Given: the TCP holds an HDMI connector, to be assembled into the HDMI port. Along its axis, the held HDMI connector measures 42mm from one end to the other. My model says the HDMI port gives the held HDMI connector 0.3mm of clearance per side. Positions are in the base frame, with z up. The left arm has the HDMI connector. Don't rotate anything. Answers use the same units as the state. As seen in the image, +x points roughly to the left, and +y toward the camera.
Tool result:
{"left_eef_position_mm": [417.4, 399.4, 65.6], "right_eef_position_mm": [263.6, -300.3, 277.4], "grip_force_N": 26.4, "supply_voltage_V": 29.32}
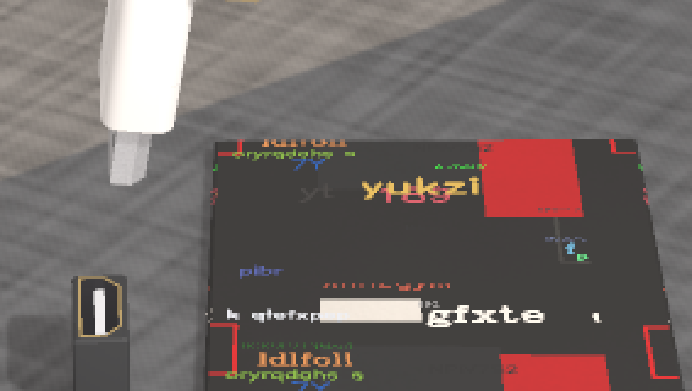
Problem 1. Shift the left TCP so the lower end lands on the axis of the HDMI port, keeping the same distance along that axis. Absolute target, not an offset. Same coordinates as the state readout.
[421.0, 396.6, 65.6]
